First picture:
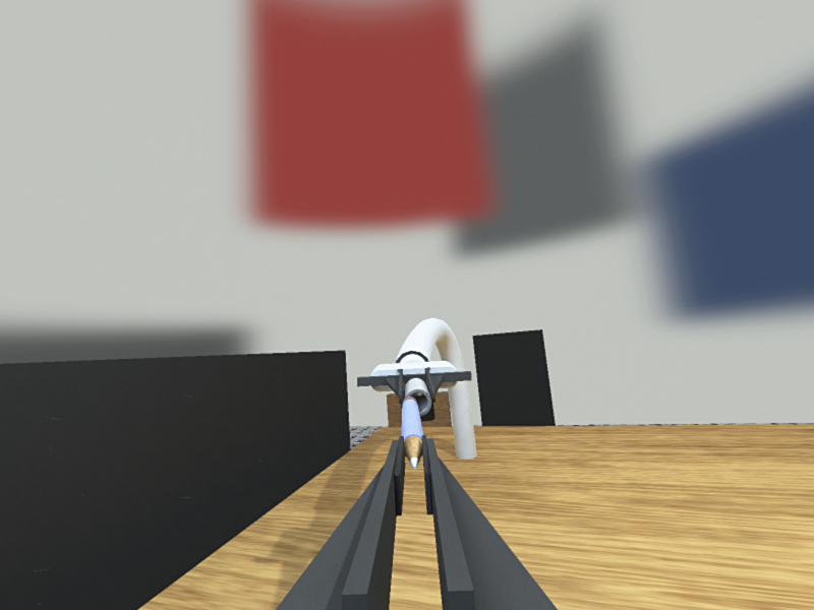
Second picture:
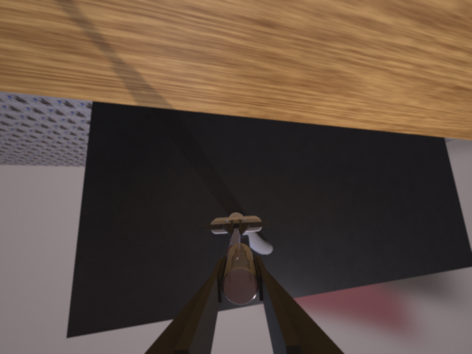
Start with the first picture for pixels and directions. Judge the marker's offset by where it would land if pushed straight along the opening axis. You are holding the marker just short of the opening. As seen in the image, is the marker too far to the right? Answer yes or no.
No
